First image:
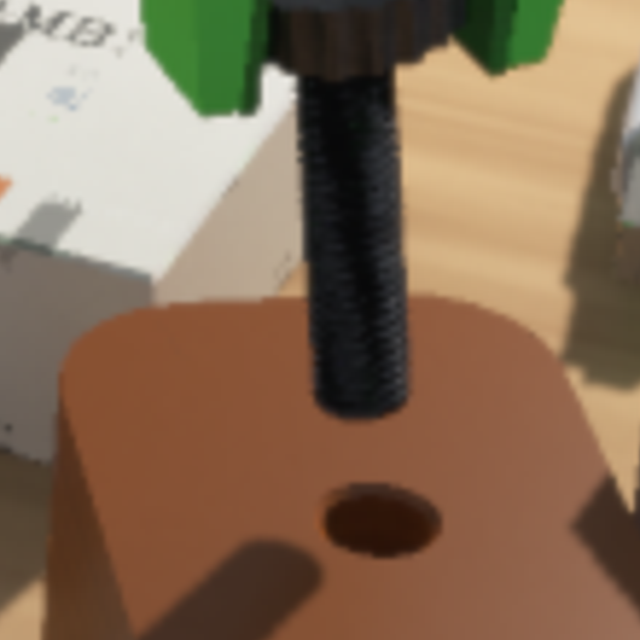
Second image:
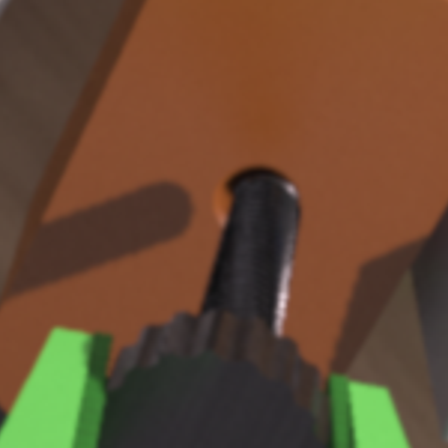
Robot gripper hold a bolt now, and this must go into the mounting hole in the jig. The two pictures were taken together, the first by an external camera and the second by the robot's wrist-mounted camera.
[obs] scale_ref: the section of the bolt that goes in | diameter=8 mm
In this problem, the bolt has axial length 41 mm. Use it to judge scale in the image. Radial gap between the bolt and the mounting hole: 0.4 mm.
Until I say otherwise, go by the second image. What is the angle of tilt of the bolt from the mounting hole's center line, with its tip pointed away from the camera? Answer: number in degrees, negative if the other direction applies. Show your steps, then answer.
Tip at (266, 206)
30 mm back along its center line: (226, 374)
If it were straight, that would be at (267, 391)
The difference has a component of 15.4 px towards the camera
At about 9.41 px/mm, that's 15.4 / 9.41 = 1.6 mm
Its tail end leans asin(1.6 / 30) = 3° that way, so its tip points away from the camera
Answer: 3
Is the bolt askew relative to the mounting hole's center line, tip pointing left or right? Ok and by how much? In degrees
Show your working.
Tip at (266, 206)
30 mm back along its center line: (226, 374)
If it were straight, that would be at (267, 391)
The difference has a component of 41.2 px left
At about 11.46 px/mm, that's 41.2 / 11.46 = 3.6 mm
Its tail end leans asin(3.6 / 30) = 7° that way, so its tip points right
Answer: 7° right
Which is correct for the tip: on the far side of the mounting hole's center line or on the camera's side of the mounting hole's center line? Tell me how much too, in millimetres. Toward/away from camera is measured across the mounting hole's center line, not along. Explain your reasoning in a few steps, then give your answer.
The second image: tip at (266, 206), mounting hole at (256, 202)
The first image: tip at (361, 395), mounting hole at (378, 519)
Let g be the gap along the axis, d the offset away from the second image's camera, and s the offset to the right in the second image
s ≈ 1.1 mm
In the second image it looks 0.4 mm out along the axis: 0.52 g + 0.85 d - 0.01 s = 0.4
In the first image it looks 9.4 mm out along the axis: 0.82 g - 0.43 d + 0.38 s = 9.4
Solving: g = 8.5 mm, d = -4.7 mm
Answer: 4.7 mm to the camera's side
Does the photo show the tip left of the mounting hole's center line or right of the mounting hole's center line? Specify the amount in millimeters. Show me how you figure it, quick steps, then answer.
Tip at (266, 206), mounting hole at (256, 202)
Gap along the axis ≈ 8.5 mm
Pushed straight in, it lands at (266, 167)
Its miss has a component of 9.7 px right
Scale that way ≈ 8.6 px/mm
Offset = 9.7 / 8.6 = 1.1 mm
Answer: 1.1 mm right
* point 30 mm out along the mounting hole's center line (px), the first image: (412, 190)
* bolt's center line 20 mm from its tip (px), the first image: (350, 179)
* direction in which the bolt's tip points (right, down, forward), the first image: [0.04, 0.89, 0.46]
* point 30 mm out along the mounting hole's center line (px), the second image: (255, 371)
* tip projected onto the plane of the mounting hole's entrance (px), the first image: (352, 485)
